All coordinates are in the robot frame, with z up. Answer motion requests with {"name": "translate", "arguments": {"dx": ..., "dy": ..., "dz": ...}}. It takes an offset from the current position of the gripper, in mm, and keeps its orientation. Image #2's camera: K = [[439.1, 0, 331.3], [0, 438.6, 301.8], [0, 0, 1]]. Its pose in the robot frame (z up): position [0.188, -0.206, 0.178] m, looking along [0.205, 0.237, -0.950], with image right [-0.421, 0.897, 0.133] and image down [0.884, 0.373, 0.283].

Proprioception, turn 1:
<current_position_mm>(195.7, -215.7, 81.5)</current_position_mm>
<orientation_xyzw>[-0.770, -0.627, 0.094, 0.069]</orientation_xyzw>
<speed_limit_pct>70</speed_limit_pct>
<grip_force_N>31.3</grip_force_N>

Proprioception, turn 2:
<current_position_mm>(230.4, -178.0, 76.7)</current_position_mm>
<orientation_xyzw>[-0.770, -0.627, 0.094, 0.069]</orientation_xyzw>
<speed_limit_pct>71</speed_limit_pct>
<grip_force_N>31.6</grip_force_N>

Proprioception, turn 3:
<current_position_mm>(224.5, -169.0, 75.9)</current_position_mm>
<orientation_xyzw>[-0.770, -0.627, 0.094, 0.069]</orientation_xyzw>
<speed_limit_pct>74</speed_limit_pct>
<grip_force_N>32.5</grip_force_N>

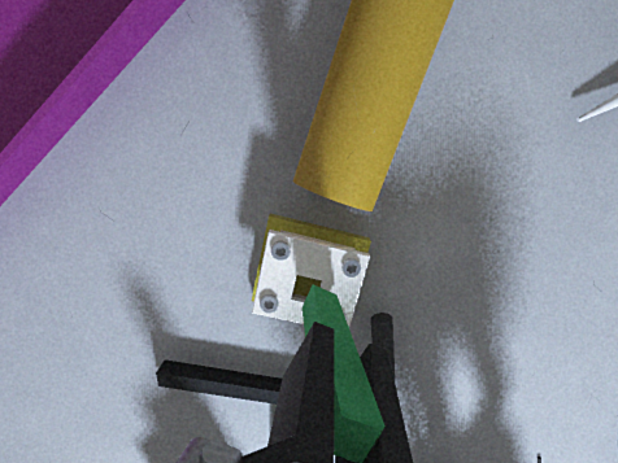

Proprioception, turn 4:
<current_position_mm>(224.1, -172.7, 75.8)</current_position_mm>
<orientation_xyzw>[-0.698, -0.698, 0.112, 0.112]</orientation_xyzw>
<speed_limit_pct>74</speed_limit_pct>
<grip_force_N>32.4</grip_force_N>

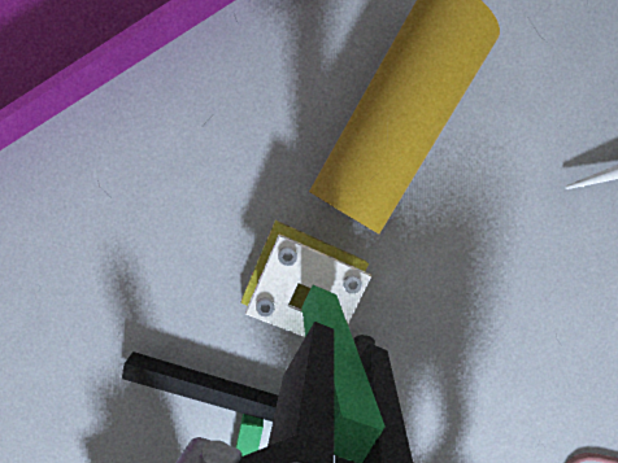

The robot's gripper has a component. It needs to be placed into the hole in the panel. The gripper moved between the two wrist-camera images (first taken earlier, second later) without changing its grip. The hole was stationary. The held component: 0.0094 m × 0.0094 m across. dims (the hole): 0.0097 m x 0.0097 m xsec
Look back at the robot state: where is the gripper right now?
(224.1, -172.7, 75.8)
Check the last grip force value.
32.4 N
